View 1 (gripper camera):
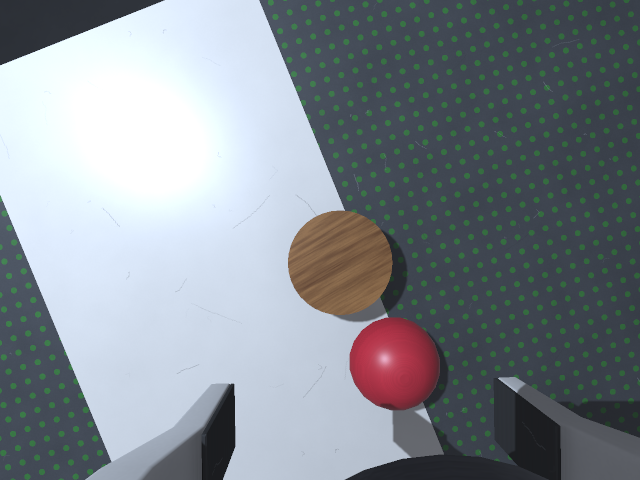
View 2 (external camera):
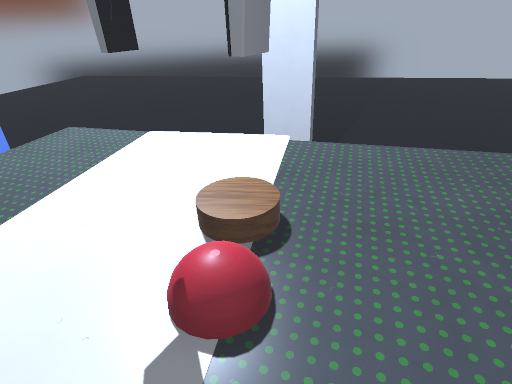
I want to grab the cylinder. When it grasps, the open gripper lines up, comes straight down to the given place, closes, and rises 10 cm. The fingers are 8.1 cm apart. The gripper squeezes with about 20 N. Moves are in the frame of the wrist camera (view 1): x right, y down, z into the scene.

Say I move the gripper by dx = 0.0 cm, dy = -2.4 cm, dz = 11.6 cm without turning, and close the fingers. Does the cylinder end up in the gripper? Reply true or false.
true
